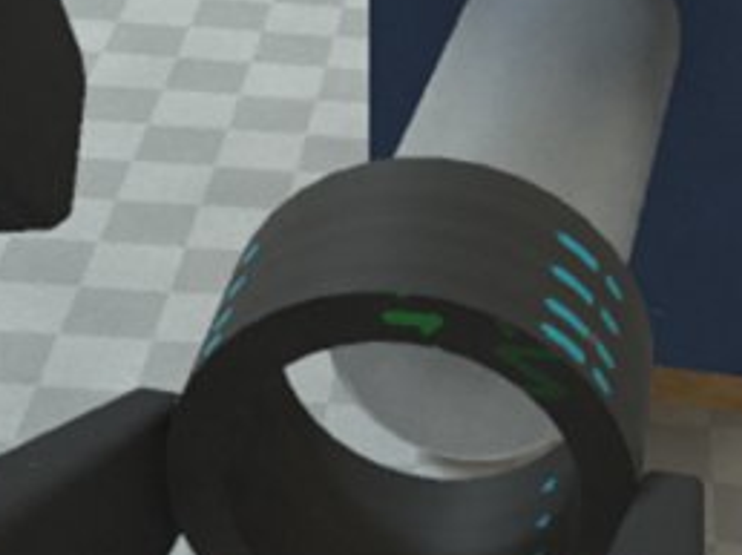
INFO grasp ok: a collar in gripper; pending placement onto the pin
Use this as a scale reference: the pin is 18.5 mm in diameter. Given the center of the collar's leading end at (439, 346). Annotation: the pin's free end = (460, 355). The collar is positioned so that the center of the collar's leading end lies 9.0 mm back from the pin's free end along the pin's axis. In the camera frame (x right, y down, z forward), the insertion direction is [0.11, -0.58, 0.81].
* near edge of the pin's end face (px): (496, 256)
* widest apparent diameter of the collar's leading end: 430 px
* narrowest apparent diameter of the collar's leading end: 356 px
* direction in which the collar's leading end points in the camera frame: [0.05, -0.58, 0.81]
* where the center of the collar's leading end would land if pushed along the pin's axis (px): (467, 272)
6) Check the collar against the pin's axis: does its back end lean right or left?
right
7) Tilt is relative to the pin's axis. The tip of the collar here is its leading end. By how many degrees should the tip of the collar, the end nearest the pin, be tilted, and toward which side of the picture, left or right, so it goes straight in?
3° to the right
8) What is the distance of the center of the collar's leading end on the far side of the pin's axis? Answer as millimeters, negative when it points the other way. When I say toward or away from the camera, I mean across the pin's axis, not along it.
-6.2
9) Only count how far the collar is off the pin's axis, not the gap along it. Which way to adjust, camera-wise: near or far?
Far.
